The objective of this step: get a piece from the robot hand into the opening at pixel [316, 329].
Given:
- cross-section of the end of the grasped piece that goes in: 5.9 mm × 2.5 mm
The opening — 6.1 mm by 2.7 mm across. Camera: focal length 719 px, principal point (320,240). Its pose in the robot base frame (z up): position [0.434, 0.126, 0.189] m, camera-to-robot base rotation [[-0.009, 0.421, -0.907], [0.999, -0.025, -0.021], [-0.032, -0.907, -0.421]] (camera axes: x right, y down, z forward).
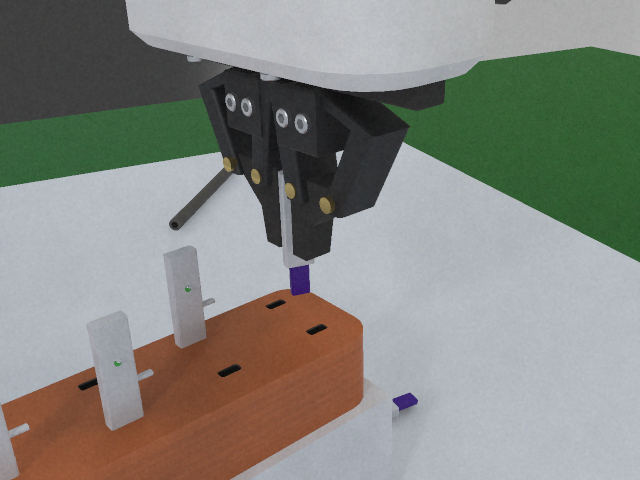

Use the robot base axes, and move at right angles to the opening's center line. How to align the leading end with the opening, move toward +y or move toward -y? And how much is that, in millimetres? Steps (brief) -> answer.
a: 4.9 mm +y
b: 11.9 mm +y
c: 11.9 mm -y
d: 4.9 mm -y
Move to the right ≈ 4.5 mm, along [-0.05, 1.00, 0.00]
Move away from the viewer ≈ -7.8 mm, along [-1.00, -0.05, 0.00]
y: 4.5 × 1.0 + -7.8 × -0.05 = 4.9 mm
Final answer: a
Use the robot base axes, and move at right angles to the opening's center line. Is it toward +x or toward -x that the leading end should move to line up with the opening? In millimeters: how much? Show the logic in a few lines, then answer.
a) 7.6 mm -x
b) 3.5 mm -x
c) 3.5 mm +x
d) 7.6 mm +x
Move to the right ≈ 4.5 mm, along [-0.05, 1.00, 0.00]
Move away from the viewer ≈ -7.8 mm, along [-1.00, -0.05, 0.00]
x: 4.5 × -0.05 + -7.8 × -1.0 = 7.6 mm
Final answer: d
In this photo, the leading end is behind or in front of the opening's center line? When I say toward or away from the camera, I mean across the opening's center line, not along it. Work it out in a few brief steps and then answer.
Leading end at (300,292), opening at (316,329)
Gap along the axis ≈ 8.8 mm
Pushed straight in, it lands at (301,316)
Its miss has a component of 13.2 px away from the viewer
Scale that way ≈ 1.69 px/mm
Offset = 13.2 / 1.69 = 7.8 mm
Final answer: behind
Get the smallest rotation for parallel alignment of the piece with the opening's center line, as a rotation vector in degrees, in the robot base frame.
[0, 0, 0]
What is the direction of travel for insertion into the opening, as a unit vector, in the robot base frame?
[0.00, 0.00, -1.00]
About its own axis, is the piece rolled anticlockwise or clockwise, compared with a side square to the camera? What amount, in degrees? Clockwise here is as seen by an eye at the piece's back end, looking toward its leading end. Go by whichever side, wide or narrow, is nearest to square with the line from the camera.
17° anticlockwise
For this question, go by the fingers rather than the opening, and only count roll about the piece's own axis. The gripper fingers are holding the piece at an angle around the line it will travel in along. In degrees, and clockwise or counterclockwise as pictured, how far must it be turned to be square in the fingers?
20 degrees, counterclockwise
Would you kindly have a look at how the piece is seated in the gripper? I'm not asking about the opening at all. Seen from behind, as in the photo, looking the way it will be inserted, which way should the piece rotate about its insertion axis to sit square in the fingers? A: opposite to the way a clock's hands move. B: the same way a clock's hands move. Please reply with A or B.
A
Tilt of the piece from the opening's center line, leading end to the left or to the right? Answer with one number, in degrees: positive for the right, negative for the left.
0
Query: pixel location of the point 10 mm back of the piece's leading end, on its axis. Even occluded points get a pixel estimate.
(298,263)
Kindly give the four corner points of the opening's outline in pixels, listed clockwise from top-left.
(306,331), (321,324), (327,327), (311,334)
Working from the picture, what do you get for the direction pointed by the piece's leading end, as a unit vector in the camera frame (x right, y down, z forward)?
[0.03, 0.91, 0.42]
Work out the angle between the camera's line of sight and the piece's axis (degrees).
61
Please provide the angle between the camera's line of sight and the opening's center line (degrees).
58
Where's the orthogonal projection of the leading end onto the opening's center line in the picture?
(315,304)
